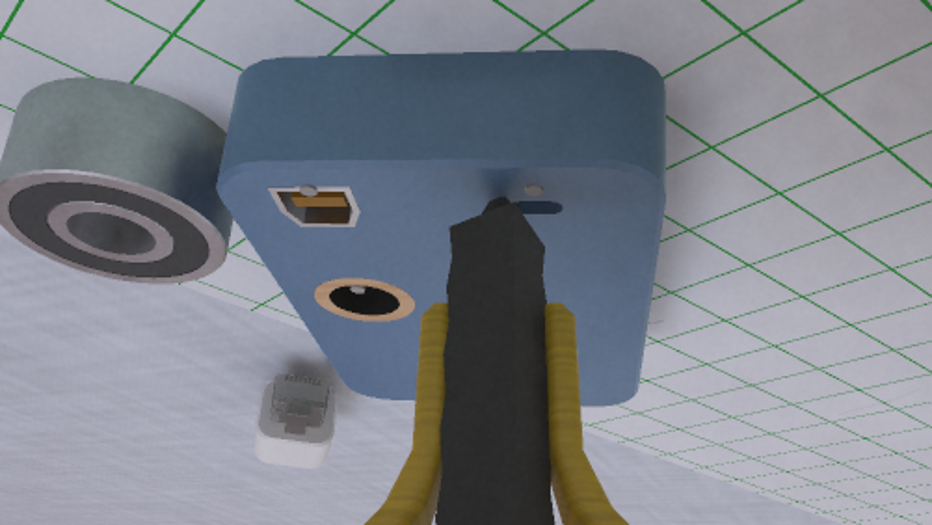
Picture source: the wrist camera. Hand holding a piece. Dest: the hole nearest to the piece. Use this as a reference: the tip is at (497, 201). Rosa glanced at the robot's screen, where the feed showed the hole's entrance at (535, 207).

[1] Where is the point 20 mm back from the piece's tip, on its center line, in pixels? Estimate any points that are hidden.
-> (497, 337)
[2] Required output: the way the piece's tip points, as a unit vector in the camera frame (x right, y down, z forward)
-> [0.04, -0.78, 0.62]
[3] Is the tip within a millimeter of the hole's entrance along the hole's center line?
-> Yes
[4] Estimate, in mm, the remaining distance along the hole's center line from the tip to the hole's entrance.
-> 0.4 mm
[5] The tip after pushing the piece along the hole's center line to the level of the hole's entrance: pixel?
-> (498, 198)
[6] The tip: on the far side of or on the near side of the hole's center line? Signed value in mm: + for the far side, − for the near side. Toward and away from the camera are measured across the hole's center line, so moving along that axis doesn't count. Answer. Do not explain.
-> -1.7
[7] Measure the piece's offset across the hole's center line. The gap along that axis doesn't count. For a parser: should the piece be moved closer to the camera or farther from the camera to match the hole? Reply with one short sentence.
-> It should be moved farther from the camera.
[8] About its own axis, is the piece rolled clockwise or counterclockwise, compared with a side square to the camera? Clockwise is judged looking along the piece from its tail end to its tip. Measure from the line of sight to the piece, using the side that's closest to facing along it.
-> Counterclockwise
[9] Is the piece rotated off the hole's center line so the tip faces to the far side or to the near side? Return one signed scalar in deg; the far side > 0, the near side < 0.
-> 16
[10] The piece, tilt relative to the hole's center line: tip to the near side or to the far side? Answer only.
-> Far side
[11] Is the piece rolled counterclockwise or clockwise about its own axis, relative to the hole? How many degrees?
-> 23° counterclockwise
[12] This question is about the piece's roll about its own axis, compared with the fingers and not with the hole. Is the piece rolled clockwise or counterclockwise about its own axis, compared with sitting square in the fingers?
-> Counterclockwise
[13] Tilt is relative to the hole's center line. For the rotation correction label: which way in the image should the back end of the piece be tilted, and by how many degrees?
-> Left, 3°
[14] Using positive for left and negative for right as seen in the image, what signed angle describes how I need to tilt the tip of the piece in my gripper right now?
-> -3°
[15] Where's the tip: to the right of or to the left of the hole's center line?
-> Left
